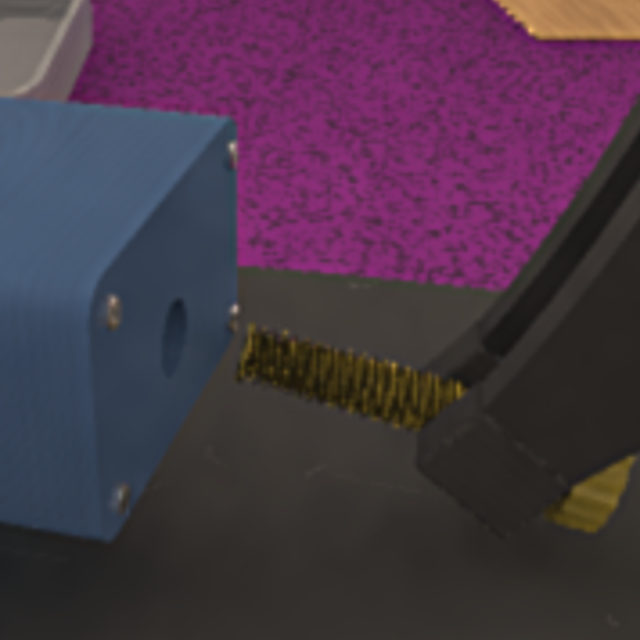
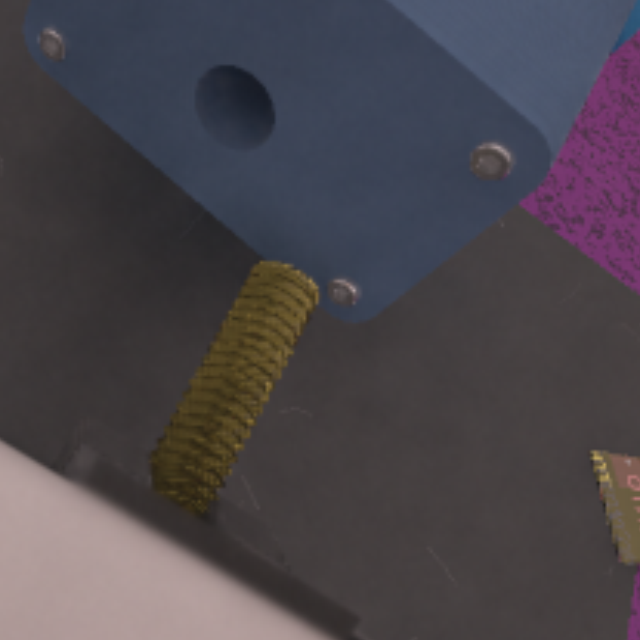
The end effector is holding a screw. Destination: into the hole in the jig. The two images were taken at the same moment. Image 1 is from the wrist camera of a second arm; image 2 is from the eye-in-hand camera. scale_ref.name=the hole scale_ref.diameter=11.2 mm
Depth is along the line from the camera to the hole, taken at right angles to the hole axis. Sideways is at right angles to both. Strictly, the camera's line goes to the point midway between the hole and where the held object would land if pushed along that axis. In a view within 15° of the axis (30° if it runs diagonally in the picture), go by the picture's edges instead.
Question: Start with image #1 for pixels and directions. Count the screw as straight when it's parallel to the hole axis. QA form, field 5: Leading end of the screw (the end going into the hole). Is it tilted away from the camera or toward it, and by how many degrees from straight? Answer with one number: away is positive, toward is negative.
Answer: -16°
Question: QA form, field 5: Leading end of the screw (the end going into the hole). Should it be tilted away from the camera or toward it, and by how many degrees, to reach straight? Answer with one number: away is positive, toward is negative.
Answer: 16°
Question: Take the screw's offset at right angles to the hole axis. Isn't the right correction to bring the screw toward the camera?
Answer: Yes
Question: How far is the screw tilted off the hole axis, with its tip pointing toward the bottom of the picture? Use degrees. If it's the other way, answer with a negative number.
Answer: -7
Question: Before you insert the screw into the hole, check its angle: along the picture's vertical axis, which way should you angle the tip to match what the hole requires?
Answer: Down
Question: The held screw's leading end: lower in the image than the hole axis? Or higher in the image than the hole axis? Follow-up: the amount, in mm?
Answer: 0.6 mm lower
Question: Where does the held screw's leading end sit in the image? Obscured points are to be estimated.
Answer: [242, 351]
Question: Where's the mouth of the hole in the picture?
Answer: [174, 337]
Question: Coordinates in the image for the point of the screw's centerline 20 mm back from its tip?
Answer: [367, 387]
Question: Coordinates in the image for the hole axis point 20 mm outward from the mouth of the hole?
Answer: [313, 358]
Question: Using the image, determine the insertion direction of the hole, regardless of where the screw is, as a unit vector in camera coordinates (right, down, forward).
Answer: [-0.96, -0.18, 0.23]
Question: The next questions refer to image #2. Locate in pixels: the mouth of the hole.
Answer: [233, 109]
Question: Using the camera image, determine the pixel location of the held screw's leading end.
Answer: [286, 282]
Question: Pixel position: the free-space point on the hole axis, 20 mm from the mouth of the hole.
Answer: [146, 194]
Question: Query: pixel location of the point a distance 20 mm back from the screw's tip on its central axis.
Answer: [219, 409]
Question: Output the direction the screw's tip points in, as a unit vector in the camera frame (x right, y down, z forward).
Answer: [0.48, -0.81, 0.33]
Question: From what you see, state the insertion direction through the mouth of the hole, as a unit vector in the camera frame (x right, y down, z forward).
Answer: [0.54, -0.63, 0.56]
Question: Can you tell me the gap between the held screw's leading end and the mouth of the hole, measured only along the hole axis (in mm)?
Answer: 4.2
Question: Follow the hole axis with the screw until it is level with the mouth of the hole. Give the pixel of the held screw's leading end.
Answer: [300, 264]
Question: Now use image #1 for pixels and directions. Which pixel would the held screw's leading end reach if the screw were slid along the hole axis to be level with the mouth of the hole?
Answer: [215, 347]
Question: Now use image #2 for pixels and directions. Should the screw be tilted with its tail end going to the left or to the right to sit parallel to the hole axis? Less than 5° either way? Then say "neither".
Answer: left
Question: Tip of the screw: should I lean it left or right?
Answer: Right.
